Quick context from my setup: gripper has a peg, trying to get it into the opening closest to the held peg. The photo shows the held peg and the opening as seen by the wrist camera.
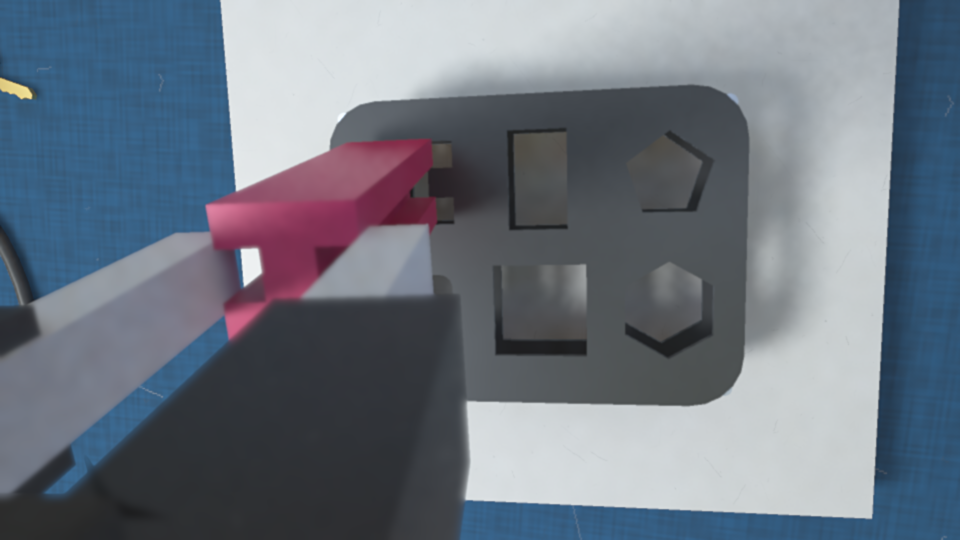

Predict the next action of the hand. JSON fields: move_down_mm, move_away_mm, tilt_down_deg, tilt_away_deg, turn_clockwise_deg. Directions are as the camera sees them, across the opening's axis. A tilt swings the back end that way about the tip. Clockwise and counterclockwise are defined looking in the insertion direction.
{"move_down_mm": 0.6, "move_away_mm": -4.7, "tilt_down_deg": -9, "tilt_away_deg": 5, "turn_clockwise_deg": 0}
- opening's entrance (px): (412, 183)
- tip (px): (392, 182)
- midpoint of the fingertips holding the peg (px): (306, 262)
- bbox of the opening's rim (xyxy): [370, 140, 453, 225]
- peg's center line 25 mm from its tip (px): (376, 197)
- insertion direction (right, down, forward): [0.16, -0.14, 0.98]
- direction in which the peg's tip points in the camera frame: [0.07, -0.30, 0.95]

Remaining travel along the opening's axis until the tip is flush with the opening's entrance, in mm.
Unclear from nearly end-on: roughly 0 to 11 mm. A side view would settle it.
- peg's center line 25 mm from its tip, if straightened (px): (368, 183)
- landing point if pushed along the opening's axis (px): (398, 182)
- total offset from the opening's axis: 4.7 mm
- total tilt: 10°
